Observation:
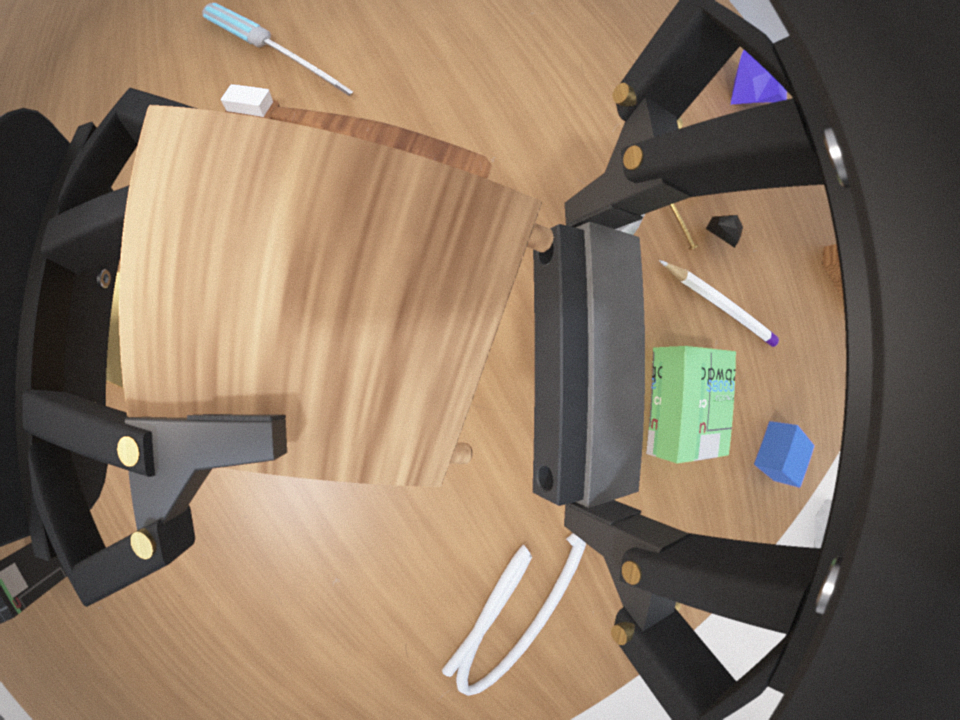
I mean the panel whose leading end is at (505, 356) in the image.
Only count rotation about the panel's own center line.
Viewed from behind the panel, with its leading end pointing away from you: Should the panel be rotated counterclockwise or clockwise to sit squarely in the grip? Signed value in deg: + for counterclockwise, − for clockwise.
32
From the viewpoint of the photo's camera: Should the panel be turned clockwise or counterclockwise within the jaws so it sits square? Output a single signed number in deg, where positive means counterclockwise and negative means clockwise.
32
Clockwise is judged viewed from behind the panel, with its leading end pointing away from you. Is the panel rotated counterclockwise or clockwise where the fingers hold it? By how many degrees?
clockwise, 32°
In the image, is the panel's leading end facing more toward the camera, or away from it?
away
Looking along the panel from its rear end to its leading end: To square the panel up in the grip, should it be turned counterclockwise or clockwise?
counterclockwise
